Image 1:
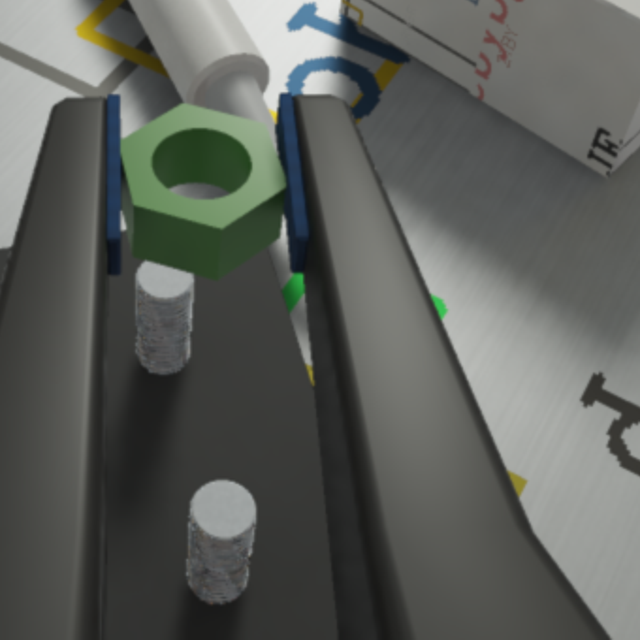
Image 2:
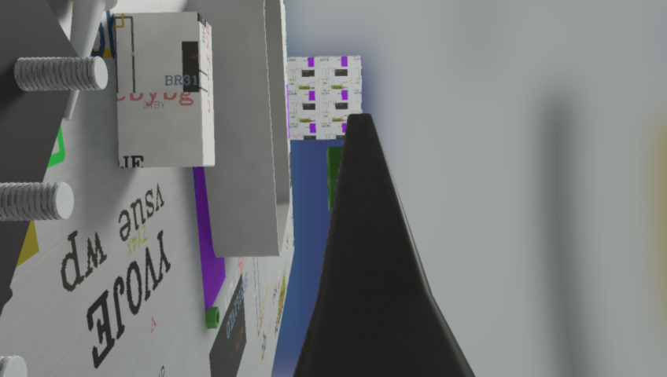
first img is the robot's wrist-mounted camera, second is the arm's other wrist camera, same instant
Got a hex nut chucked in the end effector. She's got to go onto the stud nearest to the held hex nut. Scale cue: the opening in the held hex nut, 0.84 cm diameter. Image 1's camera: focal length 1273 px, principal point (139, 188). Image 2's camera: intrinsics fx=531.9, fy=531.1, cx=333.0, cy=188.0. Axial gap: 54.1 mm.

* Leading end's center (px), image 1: (197, 217)
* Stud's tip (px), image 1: (223, 509)
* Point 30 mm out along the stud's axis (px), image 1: (237, 370)
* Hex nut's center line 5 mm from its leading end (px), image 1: (200, 177)
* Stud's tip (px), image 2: (65, 200)
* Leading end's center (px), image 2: (328, 180)
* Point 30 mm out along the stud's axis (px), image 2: (211, 198)
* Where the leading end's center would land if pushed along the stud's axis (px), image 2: (55, 185)
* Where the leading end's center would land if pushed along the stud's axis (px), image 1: (183, 508)

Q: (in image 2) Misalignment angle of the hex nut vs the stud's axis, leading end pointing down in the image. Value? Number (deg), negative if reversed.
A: 1

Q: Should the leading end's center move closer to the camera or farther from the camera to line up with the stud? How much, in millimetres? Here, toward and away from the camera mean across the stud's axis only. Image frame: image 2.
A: 4 mm farther

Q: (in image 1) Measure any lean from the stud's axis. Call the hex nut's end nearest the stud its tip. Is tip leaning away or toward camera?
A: toward
